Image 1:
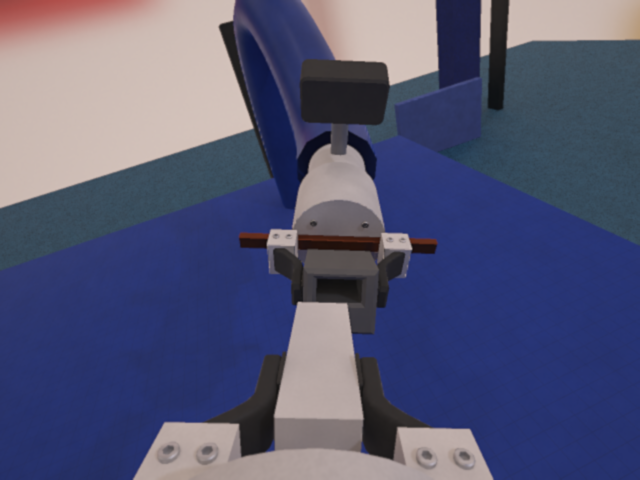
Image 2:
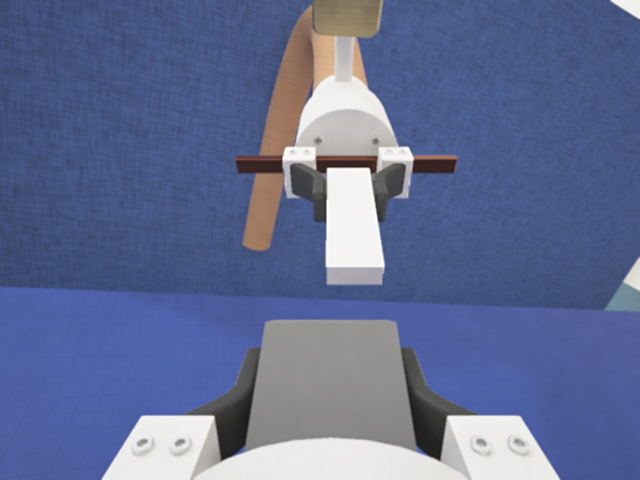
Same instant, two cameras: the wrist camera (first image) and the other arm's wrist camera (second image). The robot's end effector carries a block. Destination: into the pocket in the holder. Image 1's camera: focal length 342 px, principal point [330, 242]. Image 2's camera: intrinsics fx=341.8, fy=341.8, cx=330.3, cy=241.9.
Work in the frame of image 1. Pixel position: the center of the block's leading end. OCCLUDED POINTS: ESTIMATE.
[322, 313]

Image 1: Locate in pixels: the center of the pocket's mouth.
[339, 292]

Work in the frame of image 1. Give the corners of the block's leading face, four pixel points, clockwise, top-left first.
[297, 301], [347, 303], [345, 325], [297, 324]

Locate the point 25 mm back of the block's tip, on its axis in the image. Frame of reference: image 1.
[321, 342]

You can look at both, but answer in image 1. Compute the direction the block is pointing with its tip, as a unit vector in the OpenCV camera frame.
[-0.01, -0.23, 0.97]

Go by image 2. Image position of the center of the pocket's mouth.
[333, 336]

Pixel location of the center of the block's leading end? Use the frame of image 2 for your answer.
[354, 276]

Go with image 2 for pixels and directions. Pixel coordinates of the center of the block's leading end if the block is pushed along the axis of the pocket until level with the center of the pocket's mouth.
[358, 337]

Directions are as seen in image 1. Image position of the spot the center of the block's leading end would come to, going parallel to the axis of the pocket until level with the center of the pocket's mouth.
[322, 292]

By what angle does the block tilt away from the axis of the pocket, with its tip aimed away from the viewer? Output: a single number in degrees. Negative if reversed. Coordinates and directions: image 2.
0

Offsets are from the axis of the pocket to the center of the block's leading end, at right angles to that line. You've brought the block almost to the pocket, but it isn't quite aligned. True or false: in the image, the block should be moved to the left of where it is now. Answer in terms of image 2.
True

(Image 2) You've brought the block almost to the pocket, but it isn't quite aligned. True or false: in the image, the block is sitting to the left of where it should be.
False

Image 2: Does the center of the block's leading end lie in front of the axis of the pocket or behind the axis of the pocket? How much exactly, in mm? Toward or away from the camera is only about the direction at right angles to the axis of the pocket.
0.8 mm behind
